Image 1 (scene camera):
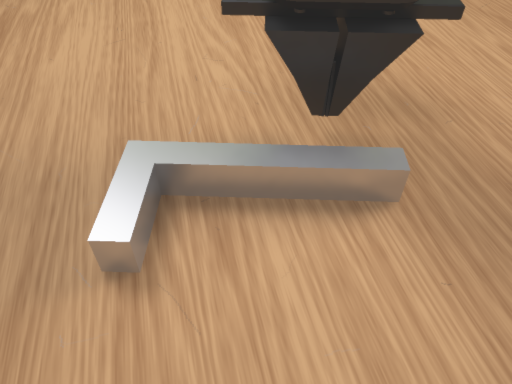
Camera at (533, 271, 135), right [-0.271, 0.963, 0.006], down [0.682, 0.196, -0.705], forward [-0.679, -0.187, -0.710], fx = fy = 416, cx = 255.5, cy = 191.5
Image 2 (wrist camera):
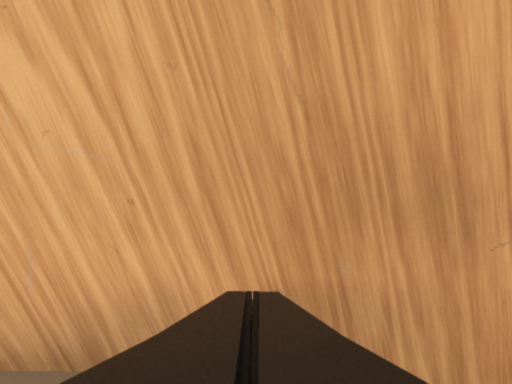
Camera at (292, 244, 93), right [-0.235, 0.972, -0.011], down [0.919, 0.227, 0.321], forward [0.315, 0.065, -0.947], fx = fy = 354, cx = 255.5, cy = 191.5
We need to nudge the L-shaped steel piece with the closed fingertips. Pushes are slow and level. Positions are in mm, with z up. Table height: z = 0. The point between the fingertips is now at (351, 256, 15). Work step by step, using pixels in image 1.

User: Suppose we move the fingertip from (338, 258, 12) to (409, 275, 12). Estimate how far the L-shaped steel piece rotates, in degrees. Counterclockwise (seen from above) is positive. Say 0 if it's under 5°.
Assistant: Center of mass: (232, 181)
Path: (329, 100) to (345, 199)
Looking along the push, its line passes 48 mm left of the center of mass.
Pushing on the left turns it clockwise.
Answer: -25
